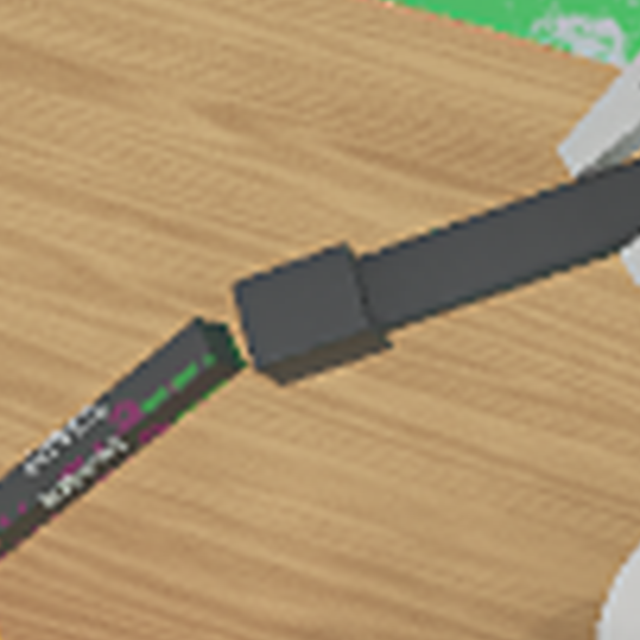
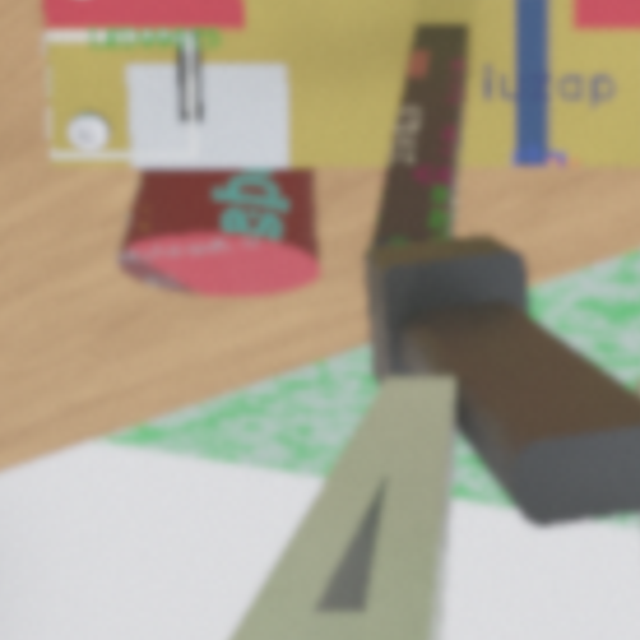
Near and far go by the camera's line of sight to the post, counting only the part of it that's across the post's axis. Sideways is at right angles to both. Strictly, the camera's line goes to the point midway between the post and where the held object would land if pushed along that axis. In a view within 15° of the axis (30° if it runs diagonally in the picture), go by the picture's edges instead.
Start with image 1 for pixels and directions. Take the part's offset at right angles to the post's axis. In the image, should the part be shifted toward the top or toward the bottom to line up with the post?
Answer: Toward the top

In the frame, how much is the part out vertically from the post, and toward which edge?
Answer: 2.0 mm, toward the bottom edge

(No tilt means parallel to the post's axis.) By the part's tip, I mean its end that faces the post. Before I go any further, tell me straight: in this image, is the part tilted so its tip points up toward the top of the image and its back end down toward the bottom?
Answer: Yes

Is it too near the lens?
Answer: Yes

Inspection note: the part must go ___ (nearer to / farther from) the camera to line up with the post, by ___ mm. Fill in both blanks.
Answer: Farther from, 1.7 mm

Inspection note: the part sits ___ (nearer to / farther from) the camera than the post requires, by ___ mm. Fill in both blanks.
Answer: Nearer to, 1.7 mm

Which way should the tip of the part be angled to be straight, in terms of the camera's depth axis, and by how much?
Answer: Away from the camera, 11°

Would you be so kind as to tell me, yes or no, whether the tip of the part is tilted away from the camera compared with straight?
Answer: No

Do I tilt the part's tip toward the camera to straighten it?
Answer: No.
